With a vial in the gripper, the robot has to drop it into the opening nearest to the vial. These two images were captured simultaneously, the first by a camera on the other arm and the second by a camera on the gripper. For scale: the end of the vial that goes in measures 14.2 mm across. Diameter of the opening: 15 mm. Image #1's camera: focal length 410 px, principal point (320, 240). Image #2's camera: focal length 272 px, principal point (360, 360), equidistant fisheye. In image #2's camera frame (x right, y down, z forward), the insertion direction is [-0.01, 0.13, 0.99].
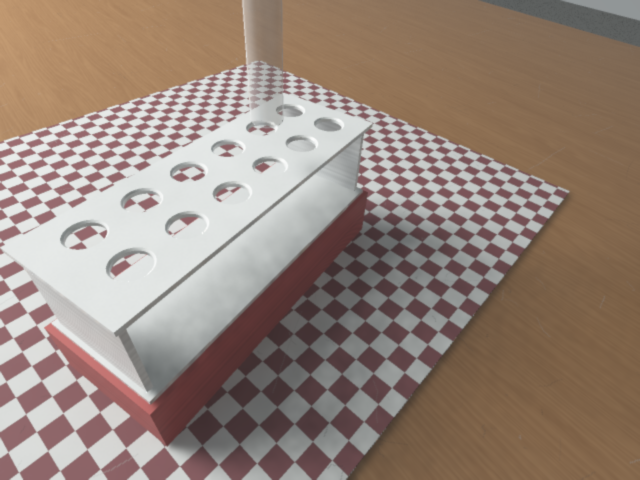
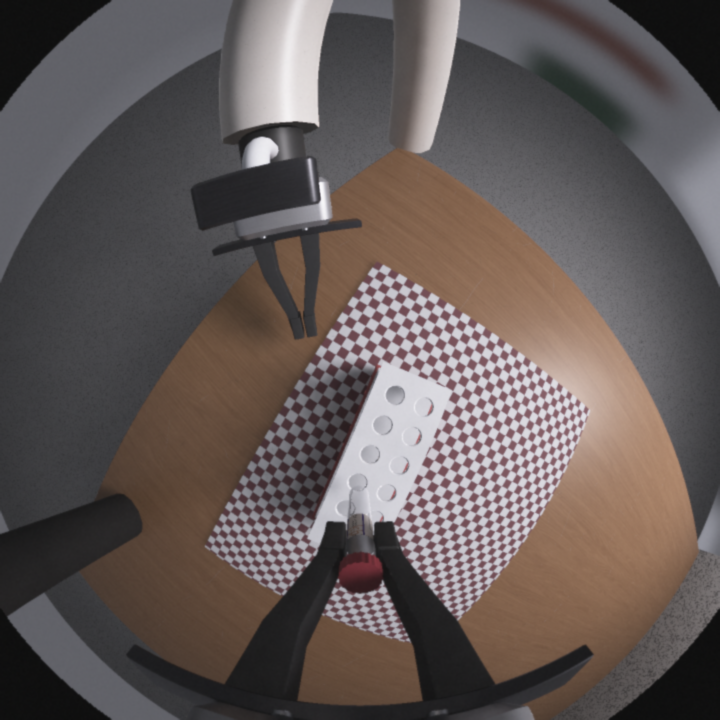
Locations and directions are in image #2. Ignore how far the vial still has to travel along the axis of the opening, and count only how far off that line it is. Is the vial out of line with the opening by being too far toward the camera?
No
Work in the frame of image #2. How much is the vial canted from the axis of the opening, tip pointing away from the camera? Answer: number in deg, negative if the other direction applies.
0
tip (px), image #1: (267, 121)
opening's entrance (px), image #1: (270, 165)
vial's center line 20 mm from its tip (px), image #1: (265, 75)
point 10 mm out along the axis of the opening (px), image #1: (269, 146)
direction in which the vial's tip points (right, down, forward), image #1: [-0.05, 0.73, 0.69]
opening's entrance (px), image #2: (357, 482)
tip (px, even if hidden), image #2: (358, 493)
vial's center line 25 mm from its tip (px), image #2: (359, 506)
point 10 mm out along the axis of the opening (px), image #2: (357, 486)
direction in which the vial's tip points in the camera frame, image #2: [-0.01, 0.13, 0.99]
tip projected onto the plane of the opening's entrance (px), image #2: (358, 484)
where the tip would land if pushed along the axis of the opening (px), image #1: (268, 163)
